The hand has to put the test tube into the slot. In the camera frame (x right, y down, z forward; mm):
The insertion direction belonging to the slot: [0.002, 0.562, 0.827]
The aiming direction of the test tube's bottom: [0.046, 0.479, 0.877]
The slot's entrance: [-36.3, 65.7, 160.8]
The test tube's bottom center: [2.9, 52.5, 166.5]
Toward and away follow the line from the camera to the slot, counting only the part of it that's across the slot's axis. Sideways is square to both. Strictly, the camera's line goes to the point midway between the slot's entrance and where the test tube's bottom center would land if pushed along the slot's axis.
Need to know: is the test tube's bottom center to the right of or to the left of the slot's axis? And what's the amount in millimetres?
Right, 42 mm
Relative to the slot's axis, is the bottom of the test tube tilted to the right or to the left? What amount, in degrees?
Right, 4.4 degrees
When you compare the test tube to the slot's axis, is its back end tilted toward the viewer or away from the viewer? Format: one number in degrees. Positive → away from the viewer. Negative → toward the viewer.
-4.3
